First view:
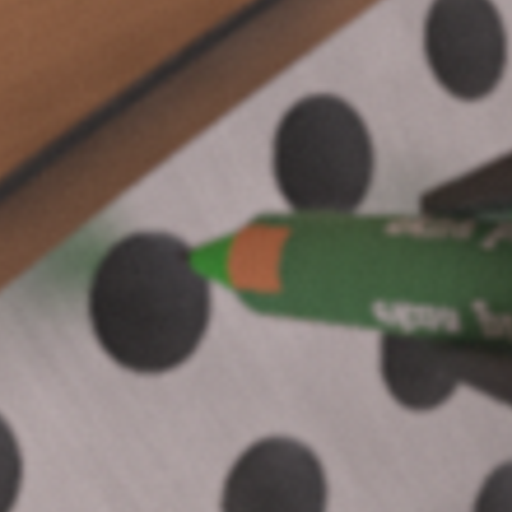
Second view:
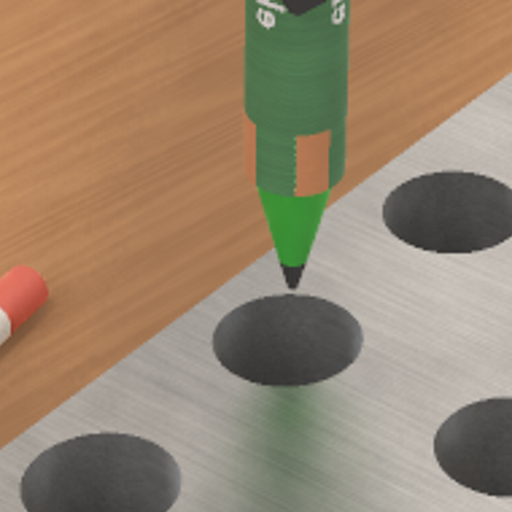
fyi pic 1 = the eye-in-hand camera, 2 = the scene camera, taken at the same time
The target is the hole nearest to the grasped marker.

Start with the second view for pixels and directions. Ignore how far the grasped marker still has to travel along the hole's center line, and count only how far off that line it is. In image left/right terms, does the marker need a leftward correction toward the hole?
Yes

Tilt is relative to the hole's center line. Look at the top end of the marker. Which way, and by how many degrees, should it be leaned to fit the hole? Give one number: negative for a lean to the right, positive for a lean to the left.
+2.0°

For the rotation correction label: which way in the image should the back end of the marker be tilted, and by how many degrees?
Left, 2.0°

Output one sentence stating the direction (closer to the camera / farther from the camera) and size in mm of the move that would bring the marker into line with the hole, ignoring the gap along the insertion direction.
Move it 8 mm closer to the camera.

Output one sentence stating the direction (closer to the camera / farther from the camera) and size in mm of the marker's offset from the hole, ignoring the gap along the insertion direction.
The marker is 8 mm farther from the camera.

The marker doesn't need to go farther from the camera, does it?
No, it doesn't.
